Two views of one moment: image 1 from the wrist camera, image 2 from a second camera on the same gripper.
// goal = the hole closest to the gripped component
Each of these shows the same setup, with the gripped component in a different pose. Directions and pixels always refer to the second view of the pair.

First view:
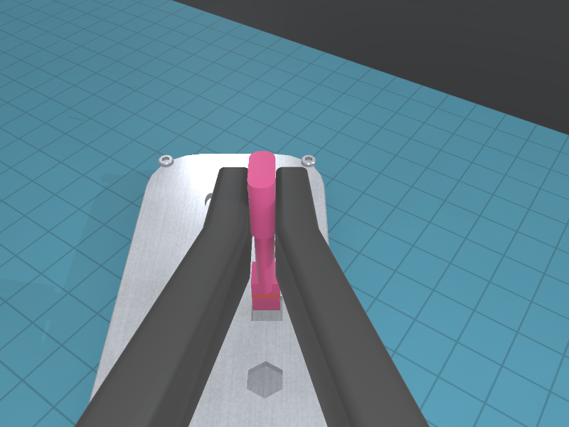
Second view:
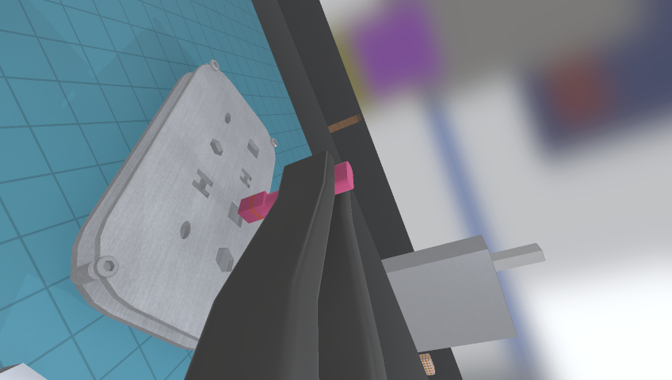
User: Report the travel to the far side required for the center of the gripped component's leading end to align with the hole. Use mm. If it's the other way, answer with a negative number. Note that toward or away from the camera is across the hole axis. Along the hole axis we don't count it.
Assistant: 0.0
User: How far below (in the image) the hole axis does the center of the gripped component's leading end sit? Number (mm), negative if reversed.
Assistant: 0.0
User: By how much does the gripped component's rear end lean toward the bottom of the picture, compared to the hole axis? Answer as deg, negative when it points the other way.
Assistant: 0
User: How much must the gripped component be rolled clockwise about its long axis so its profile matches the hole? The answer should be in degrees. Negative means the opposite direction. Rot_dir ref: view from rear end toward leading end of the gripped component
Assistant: 0
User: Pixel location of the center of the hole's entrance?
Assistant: [236, 214]
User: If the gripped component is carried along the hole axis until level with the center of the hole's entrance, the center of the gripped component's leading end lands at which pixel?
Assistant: [236, 214]

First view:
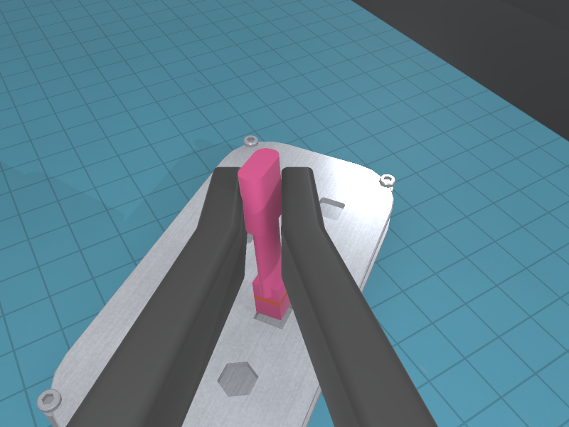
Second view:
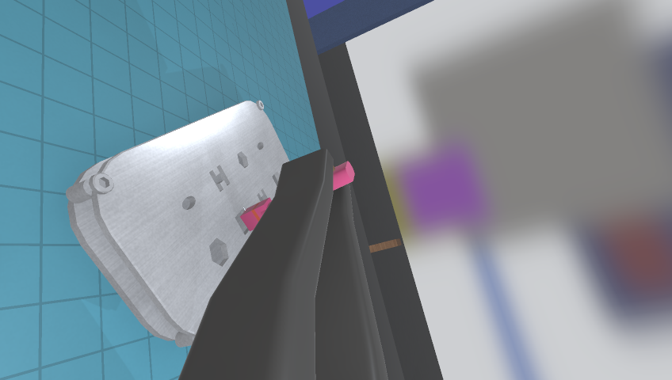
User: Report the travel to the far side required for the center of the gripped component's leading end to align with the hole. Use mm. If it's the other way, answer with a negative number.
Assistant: -0.5
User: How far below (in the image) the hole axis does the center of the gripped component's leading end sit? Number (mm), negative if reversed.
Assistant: -0.2
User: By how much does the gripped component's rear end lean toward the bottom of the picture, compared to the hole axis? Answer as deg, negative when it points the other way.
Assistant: -7
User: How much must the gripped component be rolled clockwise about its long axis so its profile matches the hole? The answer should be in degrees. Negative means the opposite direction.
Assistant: -1
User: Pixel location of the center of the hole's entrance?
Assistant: [244, 221]
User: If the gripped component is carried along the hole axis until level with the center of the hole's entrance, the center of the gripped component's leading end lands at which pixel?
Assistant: [245, 220]

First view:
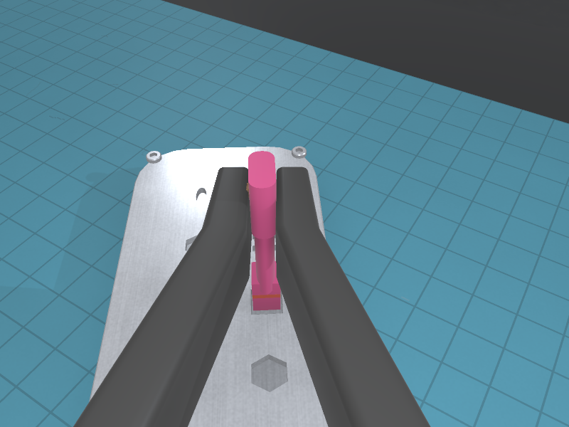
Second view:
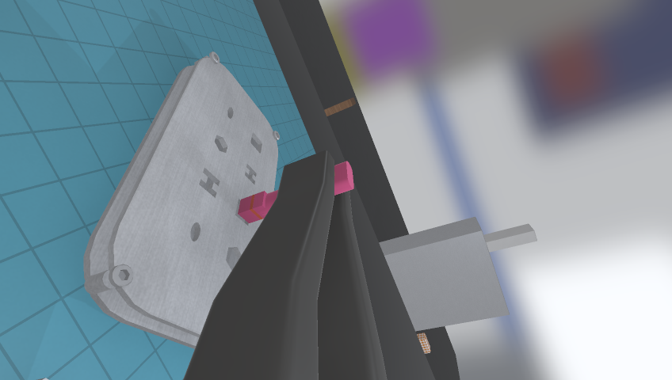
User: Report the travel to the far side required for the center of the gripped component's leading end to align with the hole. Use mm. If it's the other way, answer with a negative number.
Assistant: -0.2
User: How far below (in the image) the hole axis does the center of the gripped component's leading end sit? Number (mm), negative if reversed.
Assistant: -0.1
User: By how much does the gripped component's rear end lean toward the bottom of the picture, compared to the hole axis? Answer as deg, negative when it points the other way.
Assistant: 0
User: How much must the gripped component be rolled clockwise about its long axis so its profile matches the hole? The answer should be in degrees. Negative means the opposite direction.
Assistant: 0
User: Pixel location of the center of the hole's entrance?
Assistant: [243, 212]
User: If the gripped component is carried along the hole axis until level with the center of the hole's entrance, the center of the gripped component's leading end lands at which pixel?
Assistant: [243, 211]

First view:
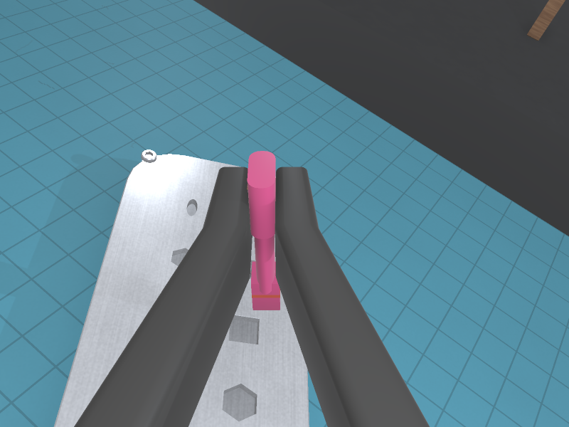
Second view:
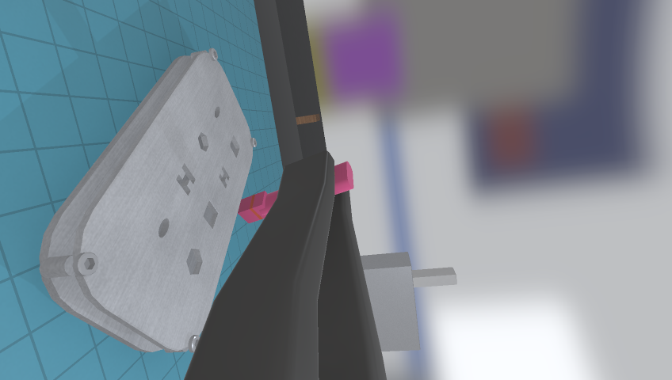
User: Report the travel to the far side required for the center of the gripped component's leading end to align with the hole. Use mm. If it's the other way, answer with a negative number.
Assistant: -4.7
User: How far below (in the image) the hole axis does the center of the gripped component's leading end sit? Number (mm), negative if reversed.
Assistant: 0.3
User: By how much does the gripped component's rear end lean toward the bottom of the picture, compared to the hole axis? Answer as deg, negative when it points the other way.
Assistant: -11
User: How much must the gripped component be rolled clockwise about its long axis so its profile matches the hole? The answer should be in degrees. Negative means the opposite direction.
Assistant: 0
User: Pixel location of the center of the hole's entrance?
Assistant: [211, 214]
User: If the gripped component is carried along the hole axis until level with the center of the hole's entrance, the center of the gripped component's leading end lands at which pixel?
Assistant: [216, 214]
